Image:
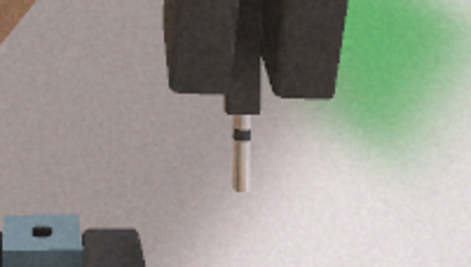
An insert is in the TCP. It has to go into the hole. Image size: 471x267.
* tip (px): [241, 189]
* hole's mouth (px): [41, 231]
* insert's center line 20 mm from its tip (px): [241, 73]
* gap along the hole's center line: 6.0 mm
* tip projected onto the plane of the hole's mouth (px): [240, 222]
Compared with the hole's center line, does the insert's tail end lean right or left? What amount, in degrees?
0°
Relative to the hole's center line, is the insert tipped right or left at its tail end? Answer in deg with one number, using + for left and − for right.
0
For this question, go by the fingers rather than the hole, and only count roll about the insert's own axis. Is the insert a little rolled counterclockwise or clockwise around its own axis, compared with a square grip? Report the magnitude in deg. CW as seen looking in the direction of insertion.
Hard to tell from this view: probably between 7° clockwise and 41° counterclockwise. A closer look or another angle would help.
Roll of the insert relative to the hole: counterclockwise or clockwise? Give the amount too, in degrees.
Unclear from this view: probably between 37° clockwise and 11° counterclockwise. A closer look or another angle would help.
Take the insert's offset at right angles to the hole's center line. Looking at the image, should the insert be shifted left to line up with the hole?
Yes
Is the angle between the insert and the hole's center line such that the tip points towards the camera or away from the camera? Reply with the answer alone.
towards
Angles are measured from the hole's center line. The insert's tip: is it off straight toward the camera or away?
Toward, by 9°.
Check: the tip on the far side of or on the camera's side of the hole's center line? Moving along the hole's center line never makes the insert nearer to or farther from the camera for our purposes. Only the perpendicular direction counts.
far side
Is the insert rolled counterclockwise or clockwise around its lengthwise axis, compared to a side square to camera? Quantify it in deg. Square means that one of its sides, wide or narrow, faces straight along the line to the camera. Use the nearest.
Unclear from this view: somewhere between 1° counterclockwise and 49° counterclockwise. I'd look again from closer, or from another side.
